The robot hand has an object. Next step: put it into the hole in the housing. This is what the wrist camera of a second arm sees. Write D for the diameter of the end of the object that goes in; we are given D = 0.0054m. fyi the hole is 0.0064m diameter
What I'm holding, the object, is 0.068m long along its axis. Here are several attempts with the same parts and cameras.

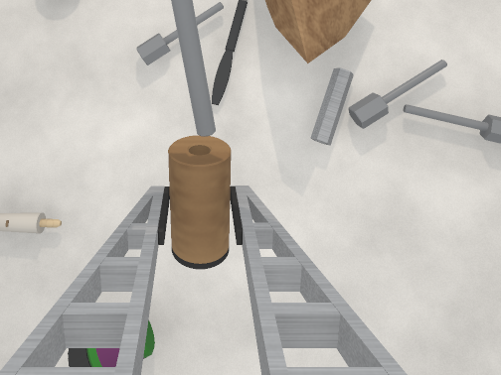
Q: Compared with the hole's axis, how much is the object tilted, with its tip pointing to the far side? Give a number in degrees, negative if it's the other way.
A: -2
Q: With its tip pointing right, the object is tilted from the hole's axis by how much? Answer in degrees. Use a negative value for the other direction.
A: 10
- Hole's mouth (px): x=199, y=148

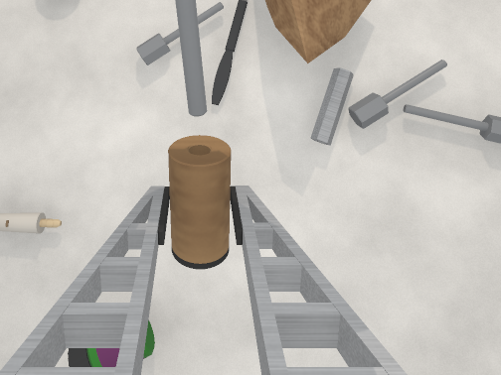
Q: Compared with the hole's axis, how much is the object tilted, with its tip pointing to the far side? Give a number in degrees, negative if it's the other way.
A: 2
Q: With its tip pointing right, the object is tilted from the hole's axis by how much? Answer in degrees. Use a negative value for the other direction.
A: 5
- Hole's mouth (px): x=199, y=148

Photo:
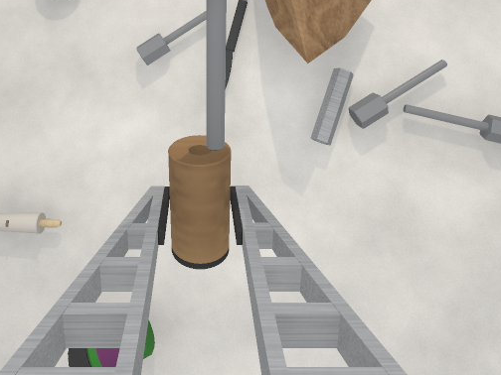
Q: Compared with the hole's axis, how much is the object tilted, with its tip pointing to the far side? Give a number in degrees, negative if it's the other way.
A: 0
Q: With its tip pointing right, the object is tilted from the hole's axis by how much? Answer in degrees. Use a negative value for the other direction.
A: 0
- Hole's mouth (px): x=199, y=148

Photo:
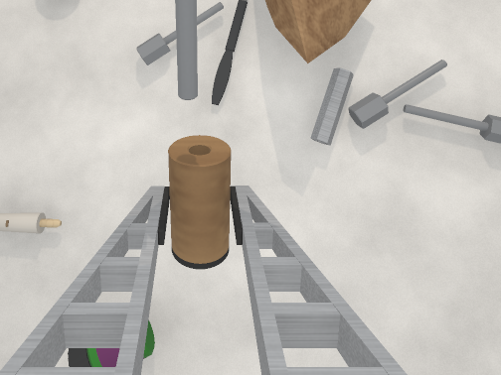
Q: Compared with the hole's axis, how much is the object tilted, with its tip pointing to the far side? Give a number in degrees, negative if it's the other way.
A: 2
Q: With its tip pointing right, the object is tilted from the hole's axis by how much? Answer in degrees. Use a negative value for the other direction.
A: 0
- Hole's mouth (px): x=199, y=148

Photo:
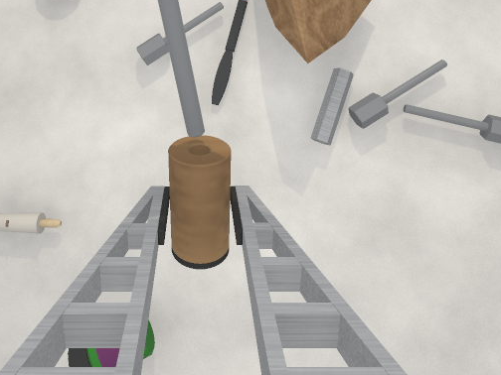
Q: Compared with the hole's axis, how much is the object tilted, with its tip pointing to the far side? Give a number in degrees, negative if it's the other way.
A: 3
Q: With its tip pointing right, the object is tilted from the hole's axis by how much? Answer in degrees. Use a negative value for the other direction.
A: 10
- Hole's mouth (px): x=199, y=148

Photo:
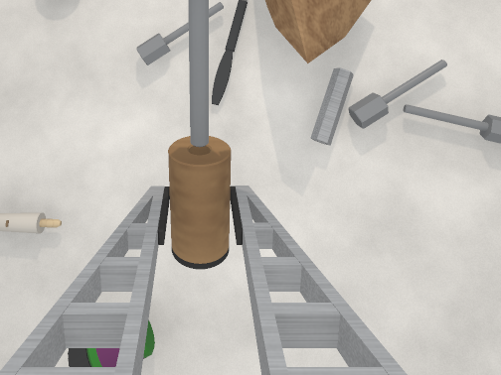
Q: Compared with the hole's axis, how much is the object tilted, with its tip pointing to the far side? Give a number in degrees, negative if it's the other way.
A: 0
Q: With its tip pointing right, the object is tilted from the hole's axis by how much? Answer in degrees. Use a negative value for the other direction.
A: 0
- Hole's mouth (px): x=199, y=148

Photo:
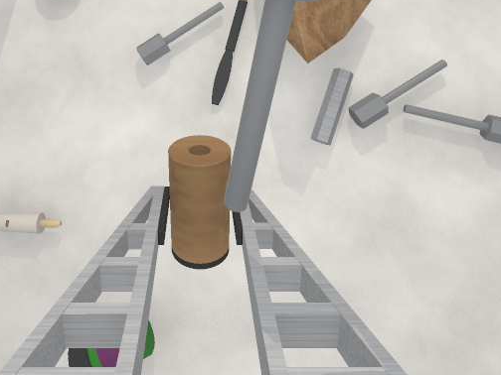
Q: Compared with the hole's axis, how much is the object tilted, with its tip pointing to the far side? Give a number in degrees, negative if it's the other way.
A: 4
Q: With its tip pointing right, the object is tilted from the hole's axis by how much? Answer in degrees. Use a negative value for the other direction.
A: -9
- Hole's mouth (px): x=199, y=148

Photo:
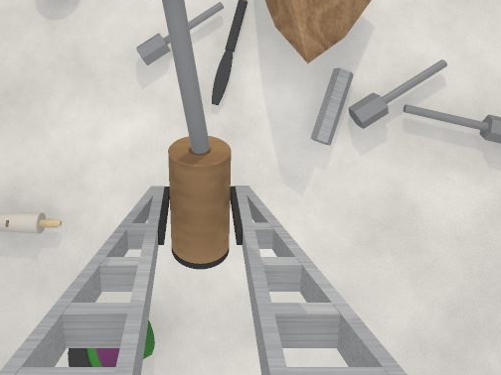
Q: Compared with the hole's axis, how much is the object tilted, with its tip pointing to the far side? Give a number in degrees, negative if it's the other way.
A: 7
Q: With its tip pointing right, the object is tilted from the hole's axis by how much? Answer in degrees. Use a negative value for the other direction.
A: 8
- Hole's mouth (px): x=199, y=148
